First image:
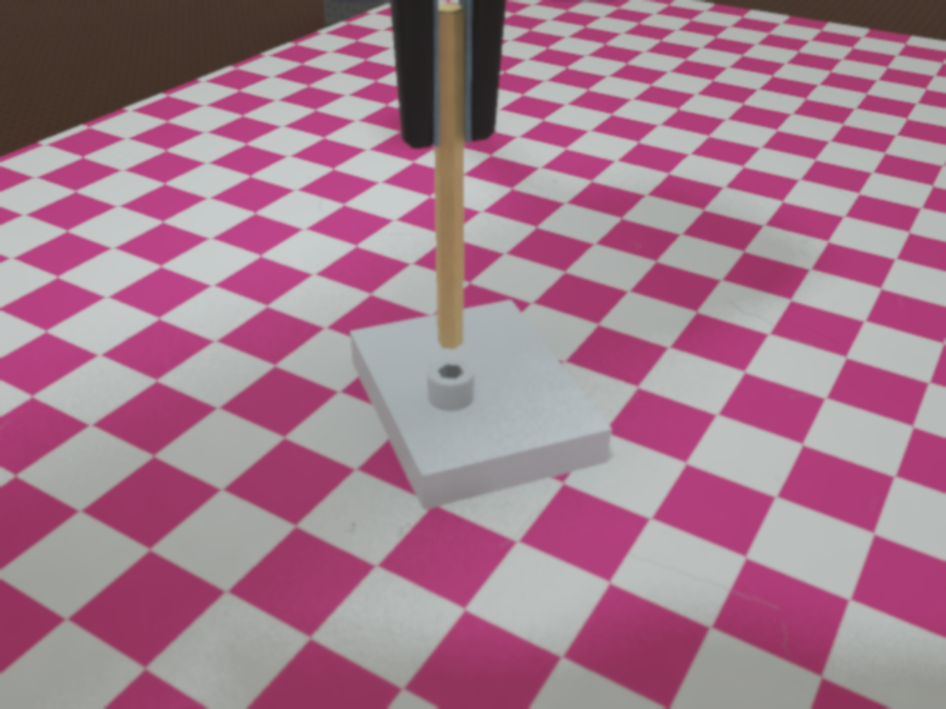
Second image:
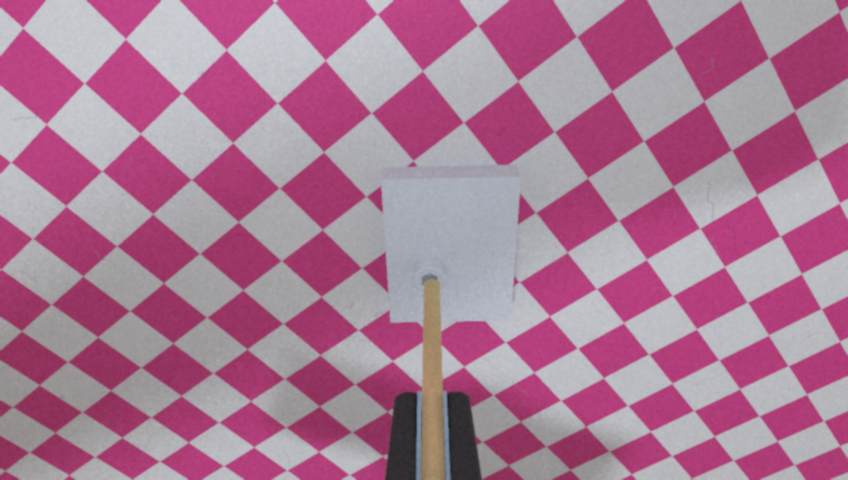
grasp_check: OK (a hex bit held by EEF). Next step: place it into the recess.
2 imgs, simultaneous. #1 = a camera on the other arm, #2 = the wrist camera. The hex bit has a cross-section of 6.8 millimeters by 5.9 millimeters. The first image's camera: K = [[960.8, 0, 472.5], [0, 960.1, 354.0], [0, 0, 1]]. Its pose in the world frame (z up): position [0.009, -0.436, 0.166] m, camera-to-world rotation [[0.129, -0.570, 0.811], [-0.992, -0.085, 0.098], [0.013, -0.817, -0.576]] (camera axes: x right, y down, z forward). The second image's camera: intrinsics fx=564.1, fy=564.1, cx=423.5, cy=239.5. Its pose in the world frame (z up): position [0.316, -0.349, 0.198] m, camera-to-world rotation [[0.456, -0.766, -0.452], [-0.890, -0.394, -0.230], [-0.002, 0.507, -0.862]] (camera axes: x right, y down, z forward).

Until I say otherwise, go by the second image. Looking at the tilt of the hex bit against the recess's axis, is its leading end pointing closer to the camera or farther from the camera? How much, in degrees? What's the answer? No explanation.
Closer, 0.2°
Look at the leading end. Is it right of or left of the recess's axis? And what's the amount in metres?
Right, 0.0009 m
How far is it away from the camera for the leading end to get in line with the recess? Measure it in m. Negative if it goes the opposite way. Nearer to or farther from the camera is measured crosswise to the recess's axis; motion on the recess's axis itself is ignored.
+0.0027
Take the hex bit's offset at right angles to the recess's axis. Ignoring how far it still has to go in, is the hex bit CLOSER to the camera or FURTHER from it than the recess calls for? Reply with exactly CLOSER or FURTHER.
CLOSER
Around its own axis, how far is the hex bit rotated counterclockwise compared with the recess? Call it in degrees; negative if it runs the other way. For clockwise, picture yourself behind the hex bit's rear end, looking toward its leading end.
-0.3
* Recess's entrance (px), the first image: [450, 371]
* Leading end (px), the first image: [450, 343]
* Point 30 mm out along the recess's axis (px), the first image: [450, 271]
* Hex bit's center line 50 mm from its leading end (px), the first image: [449, 162]
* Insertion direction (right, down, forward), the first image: [-0.01, 0.82, 0.58]
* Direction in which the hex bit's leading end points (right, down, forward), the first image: [-0.01, 0.81, 0.58]
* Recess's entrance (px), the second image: [429, 280]
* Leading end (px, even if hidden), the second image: [431, 285]
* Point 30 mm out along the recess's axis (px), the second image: [430, 331]
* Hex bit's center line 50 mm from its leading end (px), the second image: [432, 383]
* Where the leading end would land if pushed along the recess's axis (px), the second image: [431, 274]
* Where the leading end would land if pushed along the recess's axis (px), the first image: [450, 365]
